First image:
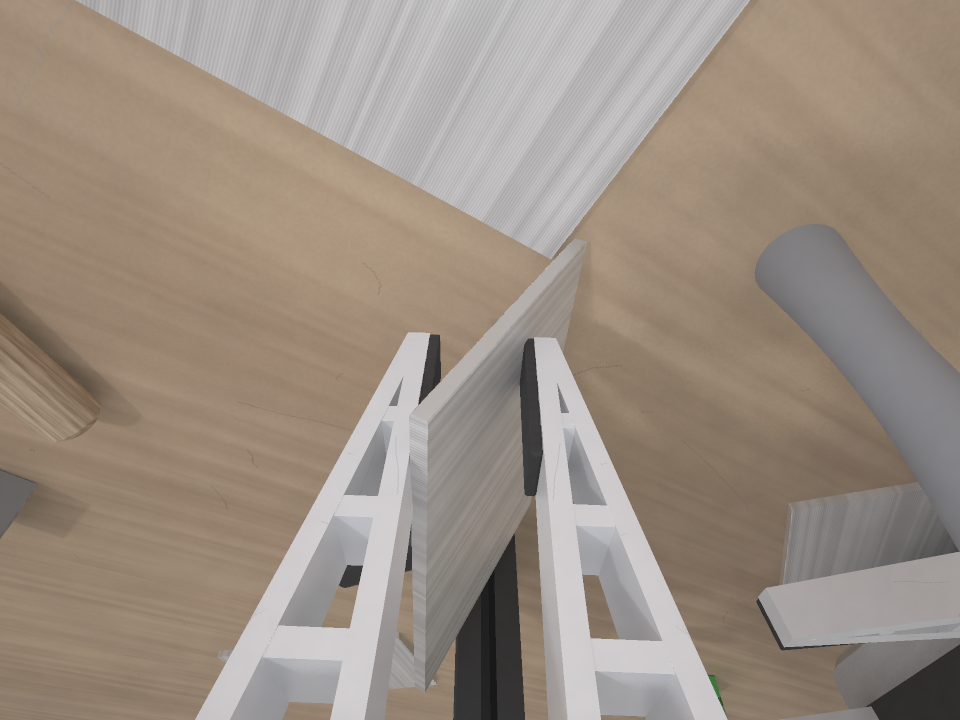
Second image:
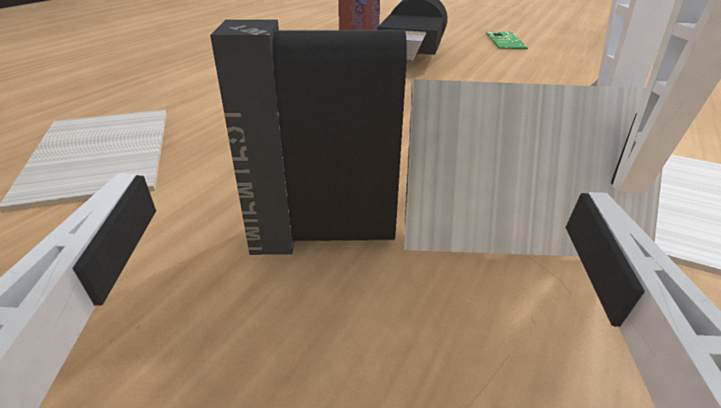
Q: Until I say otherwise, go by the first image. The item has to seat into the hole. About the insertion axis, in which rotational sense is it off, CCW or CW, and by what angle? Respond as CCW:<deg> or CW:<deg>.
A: CW:28
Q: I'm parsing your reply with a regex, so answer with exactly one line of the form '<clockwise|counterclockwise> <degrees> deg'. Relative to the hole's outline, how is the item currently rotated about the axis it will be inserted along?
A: clockwise 28 deg
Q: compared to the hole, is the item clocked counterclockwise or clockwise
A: clockwise
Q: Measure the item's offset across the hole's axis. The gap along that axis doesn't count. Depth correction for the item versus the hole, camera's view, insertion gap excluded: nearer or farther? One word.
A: nearer
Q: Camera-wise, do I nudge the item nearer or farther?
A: nearer
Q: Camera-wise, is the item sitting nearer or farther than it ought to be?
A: farther
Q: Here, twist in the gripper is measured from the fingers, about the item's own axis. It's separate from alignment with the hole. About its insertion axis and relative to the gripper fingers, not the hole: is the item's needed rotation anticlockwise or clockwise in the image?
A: anticlockwise
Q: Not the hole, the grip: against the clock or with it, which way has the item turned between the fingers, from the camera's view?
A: with
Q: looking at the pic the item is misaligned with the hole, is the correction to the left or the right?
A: to the right
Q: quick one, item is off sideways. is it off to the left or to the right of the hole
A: to the left
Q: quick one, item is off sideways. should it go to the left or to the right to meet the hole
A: to the right
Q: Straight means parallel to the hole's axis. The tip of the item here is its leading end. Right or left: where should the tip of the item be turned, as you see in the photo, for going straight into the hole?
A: right
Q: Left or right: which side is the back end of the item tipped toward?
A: Right
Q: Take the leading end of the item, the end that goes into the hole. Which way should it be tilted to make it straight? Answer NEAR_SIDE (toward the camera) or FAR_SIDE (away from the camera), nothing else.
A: FAR_SIDE
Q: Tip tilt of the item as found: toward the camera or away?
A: As found, the tip is tilted 2° toward the camera.
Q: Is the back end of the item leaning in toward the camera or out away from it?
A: away
